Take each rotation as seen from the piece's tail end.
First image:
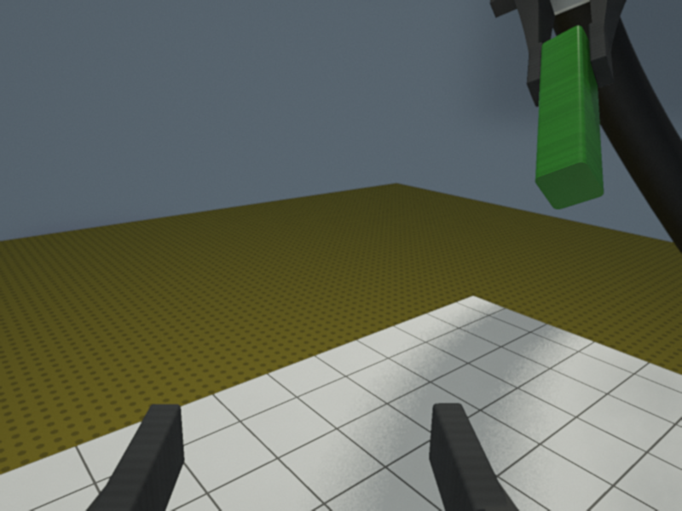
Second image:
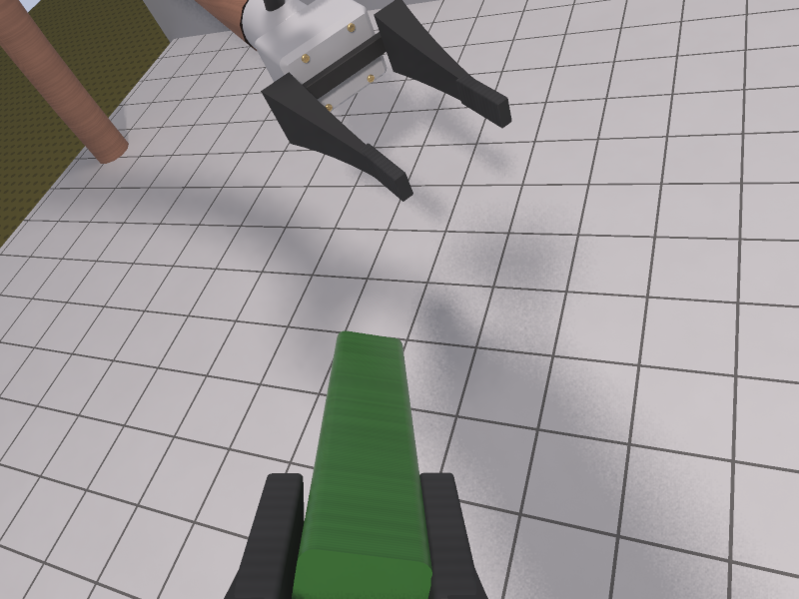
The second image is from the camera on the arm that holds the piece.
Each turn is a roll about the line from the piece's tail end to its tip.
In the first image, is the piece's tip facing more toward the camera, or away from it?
toward

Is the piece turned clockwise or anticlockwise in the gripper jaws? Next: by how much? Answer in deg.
8.7° clockwise
